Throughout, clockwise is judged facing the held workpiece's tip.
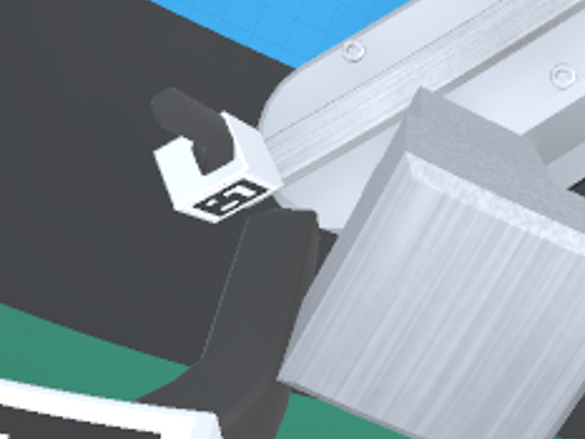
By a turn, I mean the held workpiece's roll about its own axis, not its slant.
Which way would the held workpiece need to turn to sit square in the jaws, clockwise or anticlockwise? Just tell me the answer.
clockwise
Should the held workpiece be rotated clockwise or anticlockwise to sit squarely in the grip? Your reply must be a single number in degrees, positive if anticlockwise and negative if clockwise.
-28
